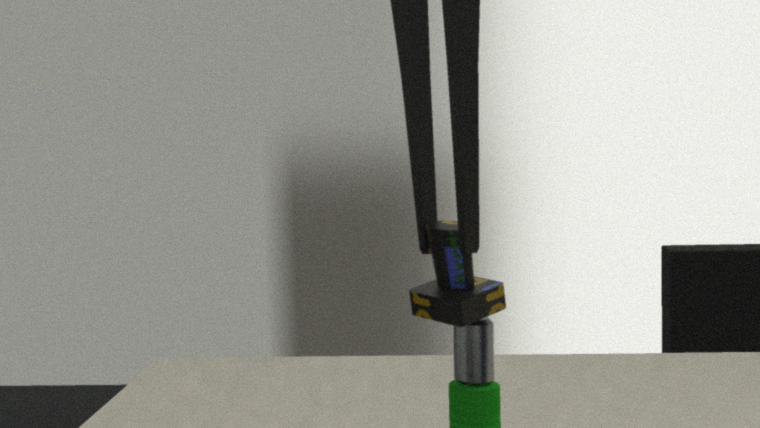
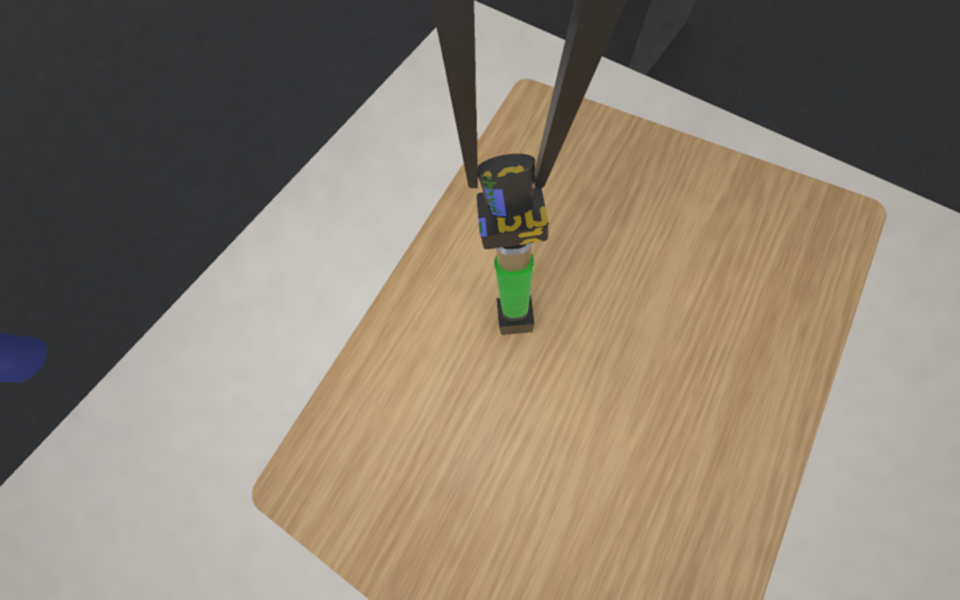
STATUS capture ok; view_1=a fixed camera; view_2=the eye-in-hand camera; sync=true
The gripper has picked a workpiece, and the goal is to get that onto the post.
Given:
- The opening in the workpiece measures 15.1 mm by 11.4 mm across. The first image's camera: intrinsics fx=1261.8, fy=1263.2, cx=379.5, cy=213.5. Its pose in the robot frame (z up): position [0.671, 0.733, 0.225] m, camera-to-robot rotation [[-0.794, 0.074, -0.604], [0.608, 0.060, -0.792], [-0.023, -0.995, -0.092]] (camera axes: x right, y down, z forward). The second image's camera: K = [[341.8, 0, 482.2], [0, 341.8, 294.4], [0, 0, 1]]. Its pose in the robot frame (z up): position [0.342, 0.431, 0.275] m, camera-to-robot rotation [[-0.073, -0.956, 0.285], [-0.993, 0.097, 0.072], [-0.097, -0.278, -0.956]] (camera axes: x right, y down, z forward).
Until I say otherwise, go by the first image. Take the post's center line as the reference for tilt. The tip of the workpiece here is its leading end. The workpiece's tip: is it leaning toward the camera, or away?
away
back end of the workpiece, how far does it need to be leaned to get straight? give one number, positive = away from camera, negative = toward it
+9°
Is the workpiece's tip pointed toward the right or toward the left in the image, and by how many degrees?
Toward the right, 6°
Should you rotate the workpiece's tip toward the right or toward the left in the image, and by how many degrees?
Toward the left, 6°
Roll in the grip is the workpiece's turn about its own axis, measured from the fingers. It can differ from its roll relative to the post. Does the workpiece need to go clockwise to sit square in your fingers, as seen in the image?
Yes
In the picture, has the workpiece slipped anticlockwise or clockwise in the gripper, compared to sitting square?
anticlockwise
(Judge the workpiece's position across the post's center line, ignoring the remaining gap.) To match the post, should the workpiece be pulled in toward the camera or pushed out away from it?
Pushed out
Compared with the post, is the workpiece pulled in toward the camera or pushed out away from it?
Pulled in
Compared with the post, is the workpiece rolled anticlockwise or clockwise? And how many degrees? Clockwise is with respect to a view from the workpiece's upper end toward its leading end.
1 degree anticlockwise
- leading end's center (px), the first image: x=459, y=311
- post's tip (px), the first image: x=473, y=317
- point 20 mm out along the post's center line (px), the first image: x=472, y=256
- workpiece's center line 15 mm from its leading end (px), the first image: x=453, y=267
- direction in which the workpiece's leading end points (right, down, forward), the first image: [0.14, 0.96, 0.24]
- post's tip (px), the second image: x=513, y=240
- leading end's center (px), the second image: x=512, y=223
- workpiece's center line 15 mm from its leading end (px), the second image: x=509, y=196
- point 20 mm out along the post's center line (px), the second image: x=512, y=214
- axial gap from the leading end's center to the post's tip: 0.3 cm
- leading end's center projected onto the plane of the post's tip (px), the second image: x=512, y=226
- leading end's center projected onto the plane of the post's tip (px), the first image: x=459, y=319
